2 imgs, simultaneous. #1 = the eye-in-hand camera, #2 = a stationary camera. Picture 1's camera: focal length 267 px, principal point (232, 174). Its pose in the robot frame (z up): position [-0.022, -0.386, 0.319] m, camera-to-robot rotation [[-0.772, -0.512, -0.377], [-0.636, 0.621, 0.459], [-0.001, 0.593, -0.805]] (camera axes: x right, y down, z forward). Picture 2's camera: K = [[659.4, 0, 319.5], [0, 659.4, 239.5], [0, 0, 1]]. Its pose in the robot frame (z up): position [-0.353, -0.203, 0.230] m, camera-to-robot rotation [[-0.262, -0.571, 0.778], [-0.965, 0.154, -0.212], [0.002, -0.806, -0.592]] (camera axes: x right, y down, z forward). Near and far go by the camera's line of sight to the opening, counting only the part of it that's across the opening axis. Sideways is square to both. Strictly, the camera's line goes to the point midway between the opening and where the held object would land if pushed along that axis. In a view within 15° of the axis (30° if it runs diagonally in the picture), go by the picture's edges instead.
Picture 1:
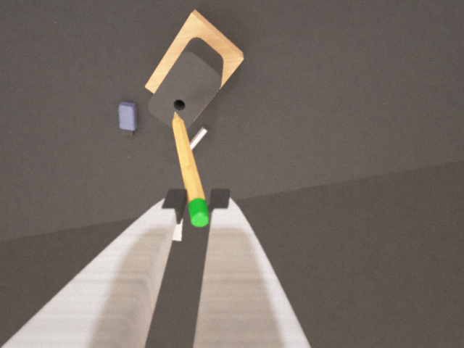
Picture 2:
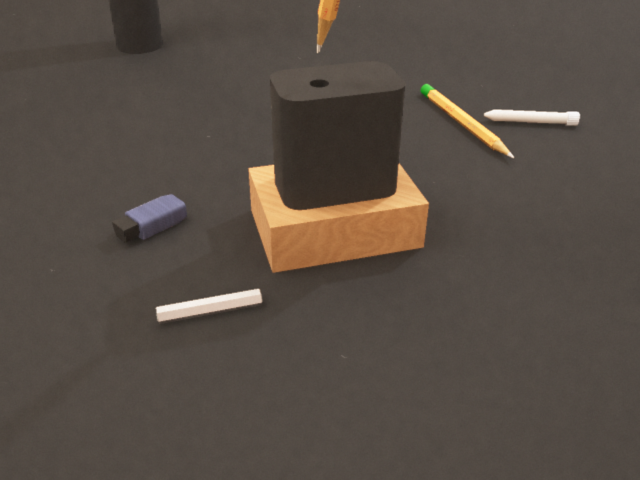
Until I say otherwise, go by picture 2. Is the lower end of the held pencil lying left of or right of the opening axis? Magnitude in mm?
left, 0.6 mm
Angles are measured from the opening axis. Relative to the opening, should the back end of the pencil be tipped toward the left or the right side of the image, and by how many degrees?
Toward the left side, 12 degrees
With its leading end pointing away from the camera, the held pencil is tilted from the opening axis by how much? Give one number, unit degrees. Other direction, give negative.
+9
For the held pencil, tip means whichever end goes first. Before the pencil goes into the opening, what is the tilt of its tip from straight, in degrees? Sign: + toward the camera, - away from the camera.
-9°
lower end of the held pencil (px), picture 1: (175, 112)
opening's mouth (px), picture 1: (179, 105)
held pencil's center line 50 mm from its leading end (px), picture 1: (182, 141)
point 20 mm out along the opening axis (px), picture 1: (175, 114)
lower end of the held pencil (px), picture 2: (317, 52)
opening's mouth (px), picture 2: (319, 83)
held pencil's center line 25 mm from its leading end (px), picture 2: (328, 6)
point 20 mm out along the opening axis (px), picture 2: (319, 45)
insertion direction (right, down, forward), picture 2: [0.00, 0.81, 0.59]
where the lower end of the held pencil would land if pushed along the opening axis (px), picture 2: (317, 83)
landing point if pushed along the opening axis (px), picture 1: (178, 105)
